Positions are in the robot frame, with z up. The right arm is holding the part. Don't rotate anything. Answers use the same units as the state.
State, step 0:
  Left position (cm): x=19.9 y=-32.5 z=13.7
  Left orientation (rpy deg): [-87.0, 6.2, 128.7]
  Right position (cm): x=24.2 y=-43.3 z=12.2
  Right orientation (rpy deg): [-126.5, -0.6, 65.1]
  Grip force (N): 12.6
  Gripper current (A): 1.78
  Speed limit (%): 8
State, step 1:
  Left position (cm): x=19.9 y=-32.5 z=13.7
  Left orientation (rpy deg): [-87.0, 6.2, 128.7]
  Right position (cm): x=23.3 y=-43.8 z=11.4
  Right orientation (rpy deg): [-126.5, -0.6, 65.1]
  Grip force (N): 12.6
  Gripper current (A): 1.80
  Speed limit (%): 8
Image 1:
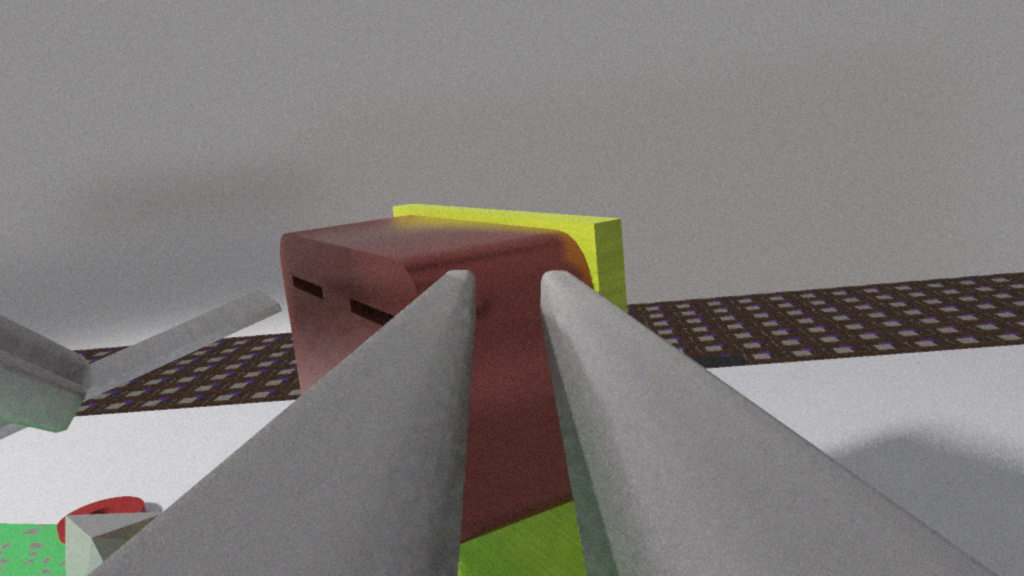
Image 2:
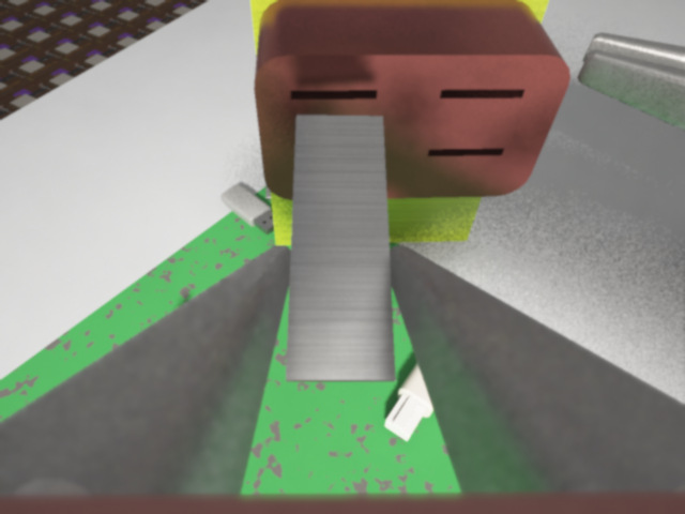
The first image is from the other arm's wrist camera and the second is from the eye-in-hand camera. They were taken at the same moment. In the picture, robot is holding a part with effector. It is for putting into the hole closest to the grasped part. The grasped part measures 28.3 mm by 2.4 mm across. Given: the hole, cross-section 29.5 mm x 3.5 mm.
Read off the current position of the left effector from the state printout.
x=19.9 y=-32.5 z=13.7

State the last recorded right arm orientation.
[-126.5, -0.6, 65.1]
